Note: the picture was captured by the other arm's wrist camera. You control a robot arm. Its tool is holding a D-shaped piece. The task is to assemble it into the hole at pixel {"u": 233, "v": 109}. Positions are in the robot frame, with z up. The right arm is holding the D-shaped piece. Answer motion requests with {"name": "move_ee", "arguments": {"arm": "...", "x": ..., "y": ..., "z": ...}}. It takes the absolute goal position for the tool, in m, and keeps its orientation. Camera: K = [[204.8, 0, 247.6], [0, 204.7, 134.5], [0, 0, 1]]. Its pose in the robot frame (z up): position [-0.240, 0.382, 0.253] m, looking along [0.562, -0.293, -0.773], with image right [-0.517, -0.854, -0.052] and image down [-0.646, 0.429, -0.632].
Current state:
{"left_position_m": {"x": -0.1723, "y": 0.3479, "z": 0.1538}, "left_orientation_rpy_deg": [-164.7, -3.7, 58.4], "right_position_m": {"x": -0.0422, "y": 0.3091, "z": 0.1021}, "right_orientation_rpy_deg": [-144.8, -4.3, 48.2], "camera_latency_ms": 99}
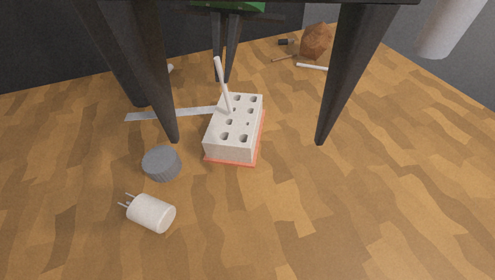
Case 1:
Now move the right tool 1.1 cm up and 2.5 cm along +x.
{"name": "move_ee", "arguments": {"arm": "right", "x": -0.0172, "y": 0.3091, "z": 0.1131}}
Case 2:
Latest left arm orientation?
[-164.7, -3.7, 58.4]
